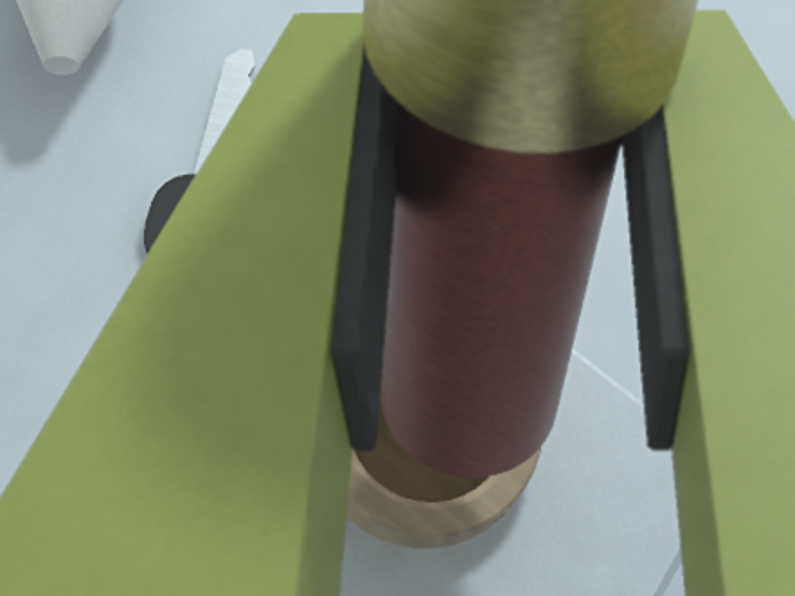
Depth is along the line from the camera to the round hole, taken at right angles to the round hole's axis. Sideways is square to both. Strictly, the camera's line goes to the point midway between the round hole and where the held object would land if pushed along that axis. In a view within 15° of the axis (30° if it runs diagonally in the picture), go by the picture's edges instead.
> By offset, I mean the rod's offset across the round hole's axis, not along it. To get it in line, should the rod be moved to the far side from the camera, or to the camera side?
To the far side from the camera, 2 mm.
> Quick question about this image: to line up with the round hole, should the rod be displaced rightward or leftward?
It should be displaced leftward.
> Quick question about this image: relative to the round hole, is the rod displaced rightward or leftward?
It's displaced rightward.
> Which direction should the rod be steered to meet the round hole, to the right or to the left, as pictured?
It should be steered to the left.
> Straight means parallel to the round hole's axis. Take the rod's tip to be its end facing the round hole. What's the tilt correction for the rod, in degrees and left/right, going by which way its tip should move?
12° left
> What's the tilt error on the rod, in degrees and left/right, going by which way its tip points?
12° right
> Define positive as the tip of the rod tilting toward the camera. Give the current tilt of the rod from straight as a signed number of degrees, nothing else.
6
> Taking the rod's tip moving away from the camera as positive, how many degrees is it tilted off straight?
-6°
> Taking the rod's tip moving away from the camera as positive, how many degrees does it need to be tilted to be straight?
6°
